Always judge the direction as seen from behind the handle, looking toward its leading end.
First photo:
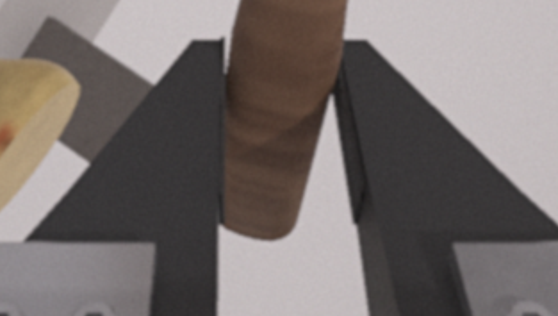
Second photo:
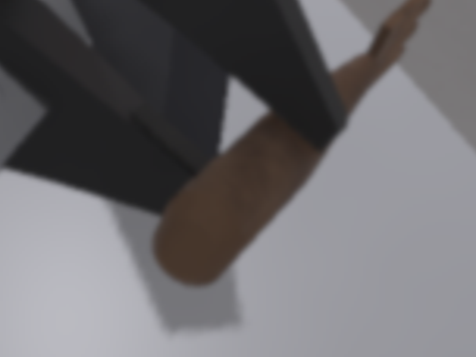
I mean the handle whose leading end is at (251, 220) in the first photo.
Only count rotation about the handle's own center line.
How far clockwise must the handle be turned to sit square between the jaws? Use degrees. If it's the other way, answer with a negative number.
-14

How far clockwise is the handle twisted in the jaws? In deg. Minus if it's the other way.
14
